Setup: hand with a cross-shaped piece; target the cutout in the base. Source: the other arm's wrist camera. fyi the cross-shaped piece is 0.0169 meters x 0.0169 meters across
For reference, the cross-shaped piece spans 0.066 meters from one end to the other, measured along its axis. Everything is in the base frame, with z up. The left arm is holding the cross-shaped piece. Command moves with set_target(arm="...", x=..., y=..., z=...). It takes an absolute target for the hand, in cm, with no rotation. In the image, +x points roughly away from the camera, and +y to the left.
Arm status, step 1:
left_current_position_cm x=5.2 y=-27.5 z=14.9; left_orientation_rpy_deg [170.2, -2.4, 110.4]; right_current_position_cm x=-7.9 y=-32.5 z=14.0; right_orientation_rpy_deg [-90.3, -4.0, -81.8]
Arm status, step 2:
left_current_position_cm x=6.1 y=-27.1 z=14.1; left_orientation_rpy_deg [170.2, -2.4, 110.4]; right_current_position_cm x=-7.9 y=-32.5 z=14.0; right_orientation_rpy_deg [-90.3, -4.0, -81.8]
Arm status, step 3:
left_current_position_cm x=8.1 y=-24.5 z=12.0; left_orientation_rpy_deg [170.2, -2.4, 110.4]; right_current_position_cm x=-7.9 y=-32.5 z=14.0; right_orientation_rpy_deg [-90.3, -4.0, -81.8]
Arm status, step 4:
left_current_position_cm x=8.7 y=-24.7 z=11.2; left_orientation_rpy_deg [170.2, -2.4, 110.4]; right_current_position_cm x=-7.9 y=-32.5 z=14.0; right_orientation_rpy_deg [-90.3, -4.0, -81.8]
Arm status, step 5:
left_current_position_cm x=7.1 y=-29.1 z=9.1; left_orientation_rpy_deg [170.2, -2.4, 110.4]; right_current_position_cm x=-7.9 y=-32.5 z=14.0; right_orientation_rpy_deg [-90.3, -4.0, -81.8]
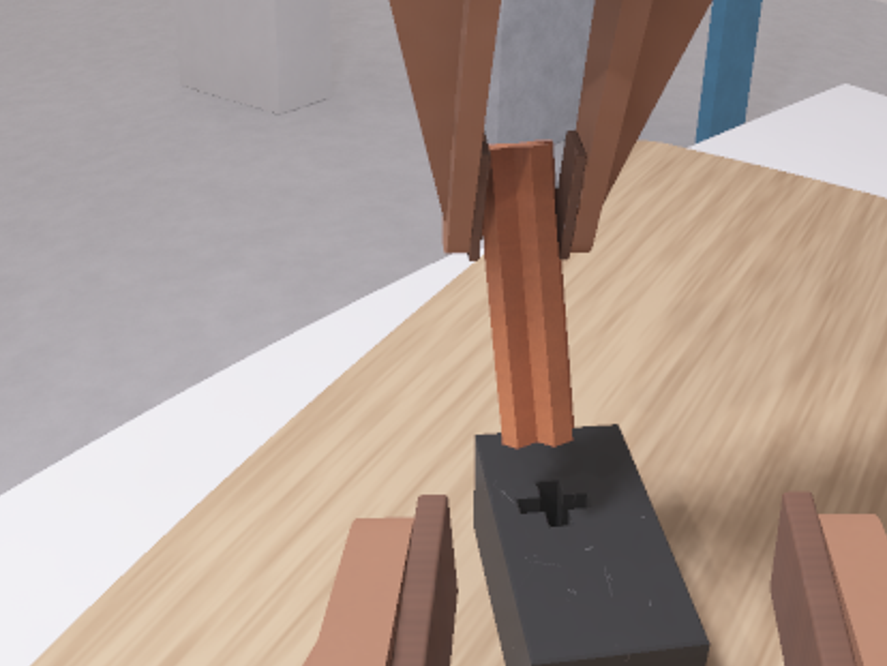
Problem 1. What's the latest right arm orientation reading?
[-90.3, -4.0, -81.8]
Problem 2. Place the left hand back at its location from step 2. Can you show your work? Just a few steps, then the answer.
Now at x=7.1 y=-29.1 z=9.1
Move by x=-1.0 y=2.0 z=5.0
x: 7.1 - 1.0 = 6.1
y: -29.1 + 2.0 = -27.1
z: 9.1 + 5.0 = 14.1
Final answer: set_target(arm="left", x=6.1, y=-27.1, z=14.1)
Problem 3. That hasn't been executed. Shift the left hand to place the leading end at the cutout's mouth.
set_target(arm="left", x=7.2, y=-29.5, z=7.2)
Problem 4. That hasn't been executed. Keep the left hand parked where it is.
set_target(arm="left", x=7.1, y=-29.1, z=9.1)
